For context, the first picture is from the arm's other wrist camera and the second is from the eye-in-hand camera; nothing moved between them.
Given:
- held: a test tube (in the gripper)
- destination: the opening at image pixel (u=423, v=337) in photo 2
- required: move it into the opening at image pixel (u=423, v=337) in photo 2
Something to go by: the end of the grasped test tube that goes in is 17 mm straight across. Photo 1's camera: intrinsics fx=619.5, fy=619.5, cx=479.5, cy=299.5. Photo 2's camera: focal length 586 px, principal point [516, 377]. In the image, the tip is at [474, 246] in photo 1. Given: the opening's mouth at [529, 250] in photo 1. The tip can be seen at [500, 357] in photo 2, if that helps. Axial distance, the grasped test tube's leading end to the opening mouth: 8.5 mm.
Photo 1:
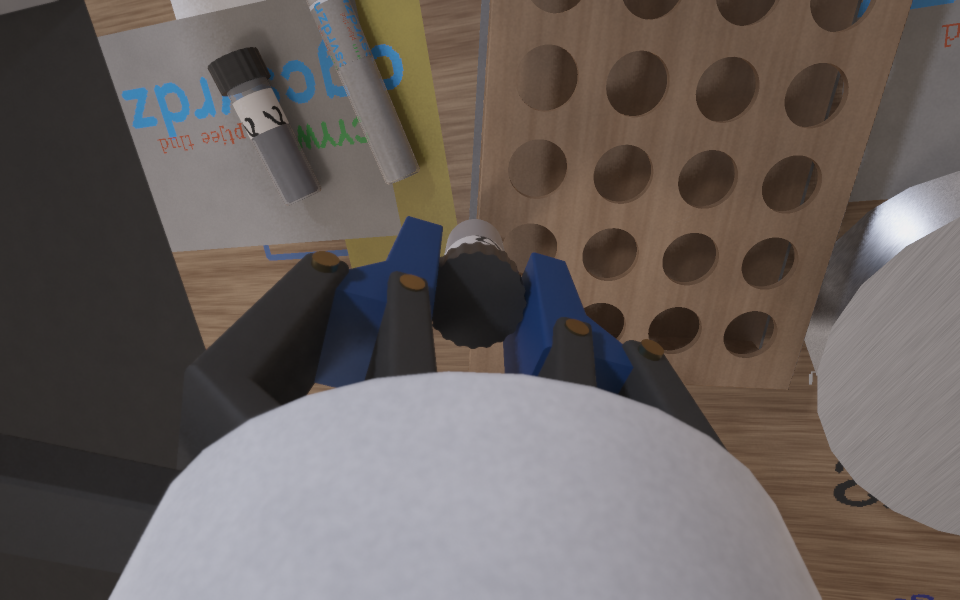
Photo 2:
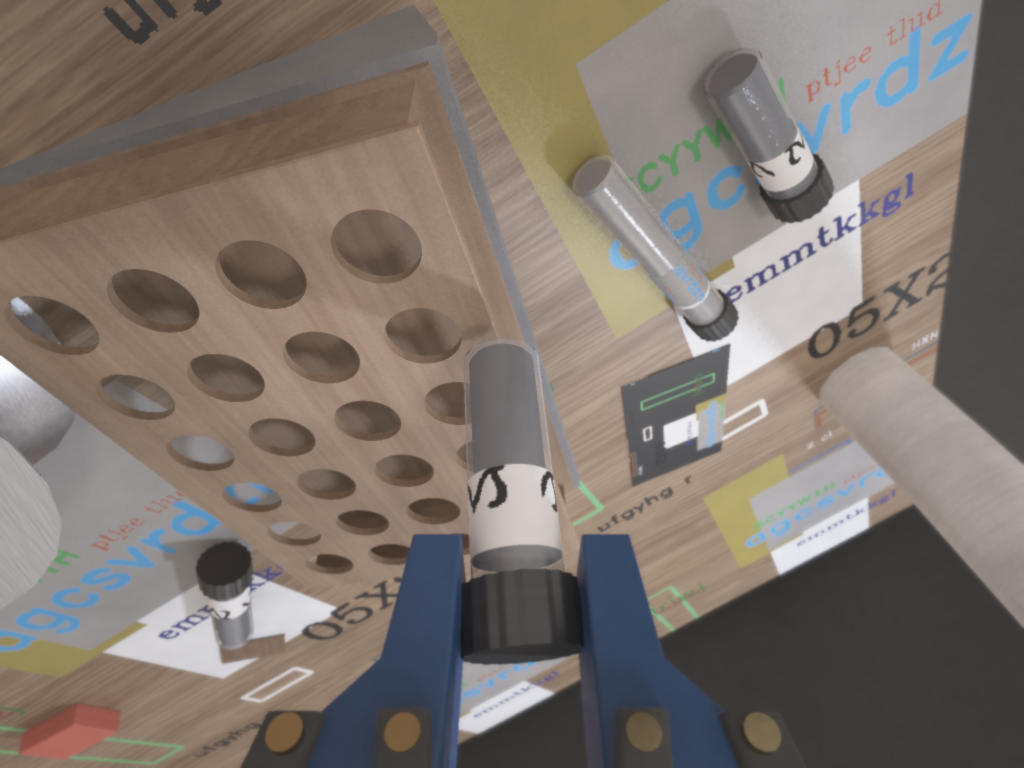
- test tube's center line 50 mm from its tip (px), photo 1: [475, 287]
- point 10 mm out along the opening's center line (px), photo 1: [532, 262]
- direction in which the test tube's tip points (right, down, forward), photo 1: [-0.01, -0.27, 0.96]
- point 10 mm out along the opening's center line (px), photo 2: [420, 368]
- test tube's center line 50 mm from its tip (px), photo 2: [518, 586]
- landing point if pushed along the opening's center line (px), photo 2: [500, 332]
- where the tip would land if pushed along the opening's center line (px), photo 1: [474, 237]
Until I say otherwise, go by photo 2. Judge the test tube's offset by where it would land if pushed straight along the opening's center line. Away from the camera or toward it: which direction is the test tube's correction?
Away from the camera.
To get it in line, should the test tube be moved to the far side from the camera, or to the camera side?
To the far side from the camera, 2.8 mm.
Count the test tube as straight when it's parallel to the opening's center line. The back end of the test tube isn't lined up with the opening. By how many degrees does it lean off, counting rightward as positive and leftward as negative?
+3.3°
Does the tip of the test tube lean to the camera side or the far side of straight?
It leans to the camera side, by 8.5°.
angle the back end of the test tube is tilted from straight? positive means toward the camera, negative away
-8.5°
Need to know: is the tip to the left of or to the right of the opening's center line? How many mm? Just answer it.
right, 18.0 mm
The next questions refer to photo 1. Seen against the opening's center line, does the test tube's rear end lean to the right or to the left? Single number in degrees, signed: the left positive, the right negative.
-1.5
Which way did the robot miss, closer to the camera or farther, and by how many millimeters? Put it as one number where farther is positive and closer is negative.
-6.6 mm
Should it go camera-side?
No.
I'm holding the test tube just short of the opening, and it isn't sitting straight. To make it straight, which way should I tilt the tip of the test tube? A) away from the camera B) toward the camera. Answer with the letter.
B
